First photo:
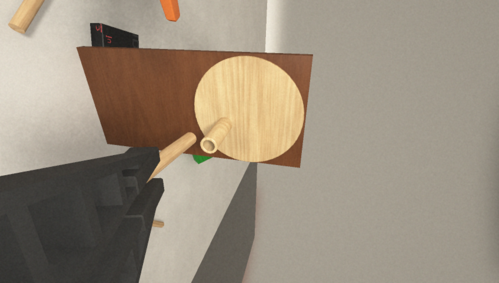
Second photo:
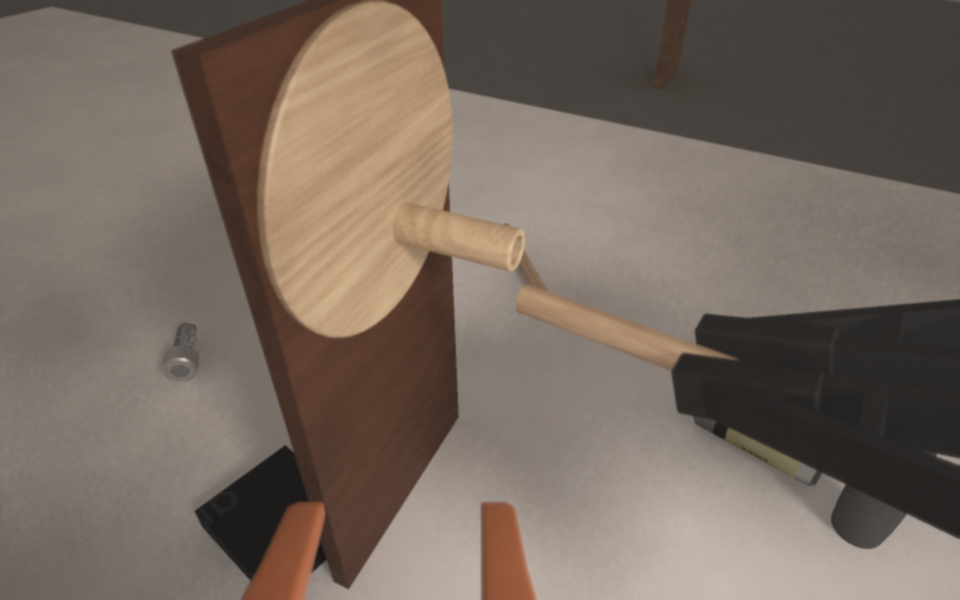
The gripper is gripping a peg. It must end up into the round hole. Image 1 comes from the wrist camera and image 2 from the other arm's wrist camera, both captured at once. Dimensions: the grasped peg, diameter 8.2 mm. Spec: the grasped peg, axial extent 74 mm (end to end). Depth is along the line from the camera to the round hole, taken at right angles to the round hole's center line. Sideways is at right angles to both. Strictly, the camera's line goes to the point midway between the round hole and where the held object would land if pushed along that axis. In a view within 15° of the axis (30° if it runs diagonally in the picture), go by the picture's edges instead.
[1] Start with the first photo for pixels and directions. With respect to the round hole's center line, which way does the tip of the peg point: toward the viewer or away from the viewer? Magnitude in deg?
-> away, 7 deg
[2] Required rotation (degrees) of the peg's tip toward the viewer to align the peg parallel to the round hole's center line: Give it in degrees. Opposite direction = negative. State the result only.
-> 7
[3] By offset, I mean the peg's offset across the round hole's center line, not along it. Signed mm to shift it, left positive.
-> -12.3 mm
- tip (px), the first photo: (190, 138)
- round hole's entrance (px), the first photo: (208, 145)
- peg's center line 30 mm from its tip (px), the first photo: (166, 156)
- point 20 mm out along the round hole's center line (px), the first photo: (196, 162)
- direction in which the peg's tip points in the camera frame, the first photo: [0.20, -0.34, 0.92]
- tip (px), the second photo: (523, 298)
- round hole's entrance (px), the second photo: (517, 250)
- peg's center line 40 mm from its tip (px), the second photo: (664, 350)
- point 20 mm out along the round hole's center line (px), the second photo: (587, 267)
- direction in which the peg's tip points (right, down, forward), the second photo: [-0.84, -0.33, 0.44]
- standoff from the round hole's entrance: 5.0 mm
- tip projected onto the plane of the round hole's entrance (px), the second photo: (506, 294)
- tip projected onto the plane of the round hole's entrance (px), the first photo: (193, 134)
